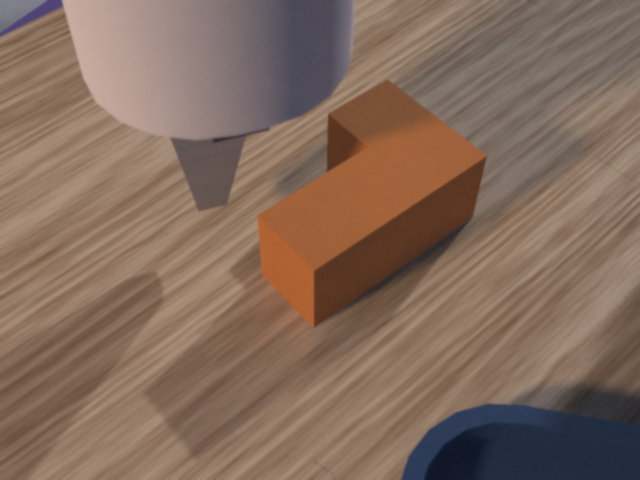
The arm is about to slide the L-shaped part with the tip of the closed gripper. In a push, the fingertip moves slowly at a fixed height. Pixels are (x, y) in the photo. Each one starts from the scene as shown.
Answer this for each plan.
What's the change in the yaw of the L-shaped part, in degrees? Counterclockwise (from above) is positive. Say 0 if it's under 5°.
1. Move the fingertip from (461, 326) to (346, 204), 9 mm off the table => -24
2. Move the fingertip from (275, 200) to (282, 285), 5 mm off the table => 26
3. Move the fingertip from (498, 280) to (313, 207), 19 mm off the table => -41
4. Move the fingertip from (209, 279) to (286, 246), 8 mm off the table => 0
